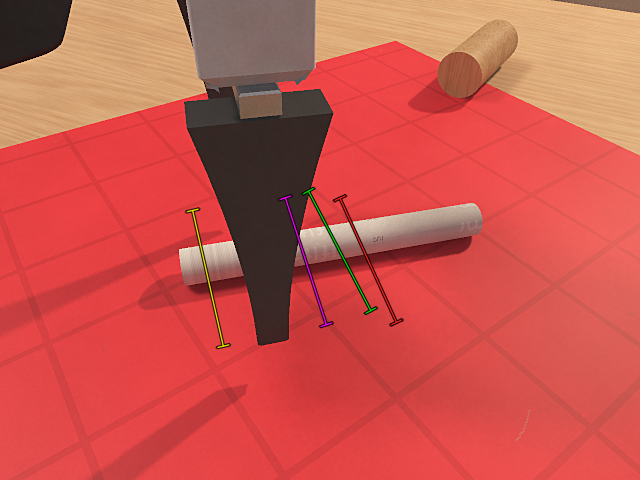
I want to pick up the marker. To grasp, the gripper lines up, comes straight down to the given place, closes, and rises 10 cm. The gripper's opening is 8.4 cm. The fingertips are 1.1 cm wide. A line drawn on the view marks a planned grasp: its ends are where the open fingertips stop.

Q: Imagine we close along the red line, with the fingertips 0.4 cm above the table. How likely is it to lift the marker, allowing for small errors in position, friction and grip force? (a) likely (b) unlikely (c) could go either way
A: a
